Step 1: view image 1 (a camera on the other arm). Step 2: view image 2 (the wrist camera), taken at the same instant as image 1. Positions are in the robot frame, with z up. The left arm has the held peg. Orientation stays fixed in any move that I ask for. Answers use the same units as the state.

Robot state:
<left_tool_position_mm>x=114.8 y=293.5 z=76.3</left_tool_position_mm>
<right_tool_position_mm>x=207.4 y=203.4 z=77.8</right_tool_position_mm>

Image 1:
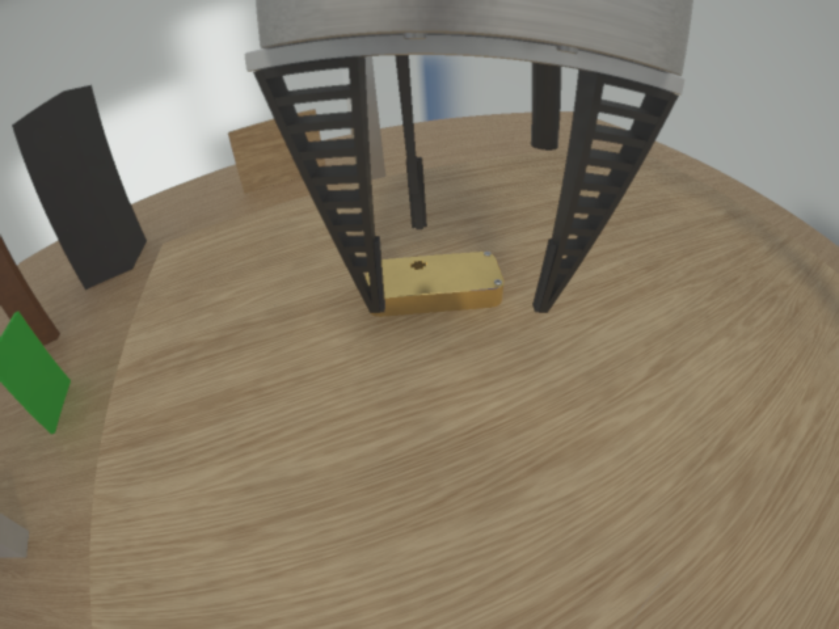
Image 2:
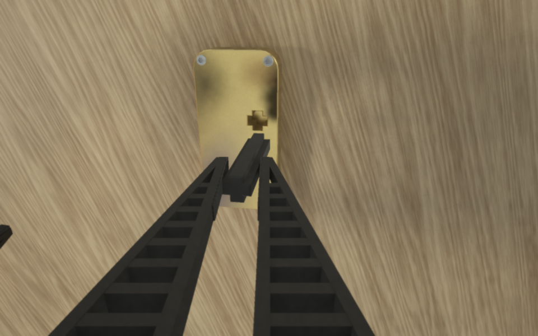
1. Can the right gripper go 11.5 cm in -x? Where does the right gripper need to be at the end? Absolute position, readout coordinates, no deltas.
x=92.4 y=203.4 z=77.8
